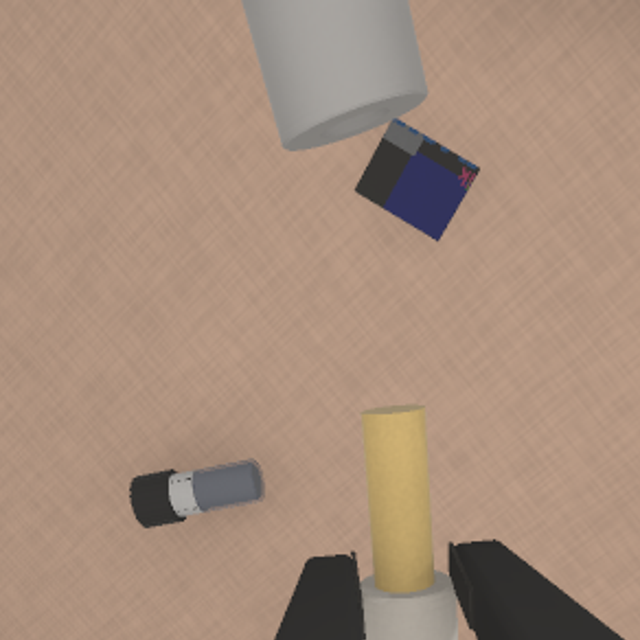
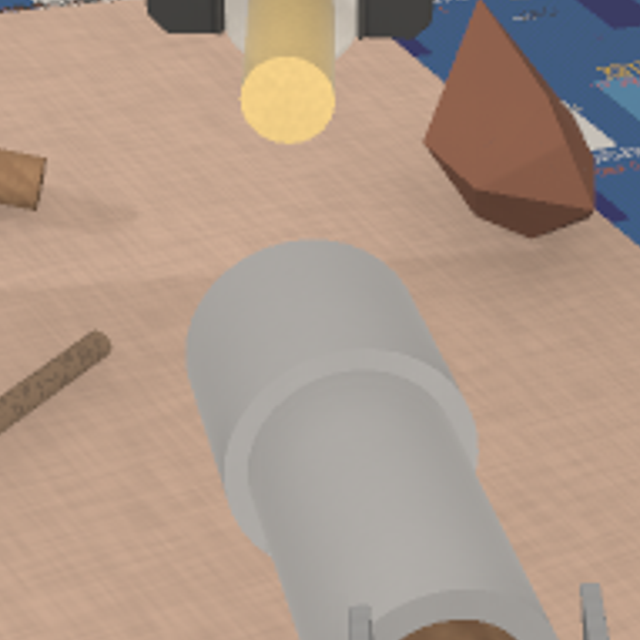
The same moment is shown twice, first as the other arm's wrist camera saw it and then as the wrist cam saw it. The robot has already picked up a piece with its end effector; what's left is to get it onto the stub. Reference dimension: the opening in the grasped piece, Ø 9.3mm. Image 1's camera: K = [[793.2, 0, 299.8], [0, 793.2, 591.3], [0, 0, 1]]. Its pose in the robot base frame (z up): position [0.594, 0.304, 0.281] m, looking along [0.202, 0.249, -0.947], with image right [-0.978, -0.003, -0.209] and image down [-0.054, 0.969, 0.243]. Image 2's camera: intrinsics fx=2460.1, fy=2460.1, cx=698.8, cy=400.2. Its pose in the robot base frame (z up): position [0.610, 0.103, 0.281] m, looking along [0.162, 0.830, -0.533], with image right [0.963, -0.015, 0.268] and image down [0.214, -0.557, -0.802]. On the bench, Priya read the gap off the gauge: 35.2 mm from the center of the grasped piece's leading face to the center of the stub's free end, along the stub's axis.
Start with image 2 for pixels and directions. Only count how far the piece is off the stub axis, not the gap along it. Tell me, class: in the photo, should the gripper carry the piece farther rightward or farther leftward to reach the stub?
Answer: It should carry it farther leftward.
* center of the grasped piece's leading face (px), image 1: [354, 123]
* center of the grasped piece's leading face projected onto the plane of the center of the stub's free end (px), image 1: [375, 405]
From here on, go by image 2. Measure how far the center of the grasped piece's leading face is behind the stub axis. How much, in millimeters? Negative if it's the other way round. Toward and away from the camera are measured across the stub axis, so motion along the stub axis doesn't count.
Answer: 6.7
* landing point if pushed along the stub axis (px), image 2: [307, 168]
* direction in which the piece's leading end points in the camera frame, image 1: [0.29, 0.90, 0.33]
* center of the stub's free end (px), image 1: [392, 409]
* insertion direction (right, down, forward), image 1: [0.11, 0.94, 0.33]
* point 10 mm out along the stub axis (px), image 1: [387, 331]
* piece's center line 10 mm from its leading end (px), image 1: [332, 34]
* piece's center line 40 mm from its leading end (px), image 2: [412, 606]
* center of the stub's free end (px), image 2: [287, 100]
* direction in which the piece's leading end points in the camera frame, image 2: [-0.32, -0.46, 0.83]
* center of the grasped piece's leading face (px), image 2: [303, 345]
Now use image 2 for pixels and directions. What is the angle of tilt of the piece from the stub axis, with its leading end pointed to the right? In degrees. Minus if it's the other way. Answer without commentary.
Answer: -11
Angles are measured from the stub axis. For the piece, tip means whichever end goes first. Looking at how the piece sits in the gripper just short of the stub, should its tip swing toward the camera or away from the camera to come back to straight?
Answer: Its tip should swing 2° toward the camera.
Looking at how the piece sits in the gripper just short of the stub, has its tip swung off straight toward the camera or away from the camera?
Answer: Its tip has swung 2° away from the camera.
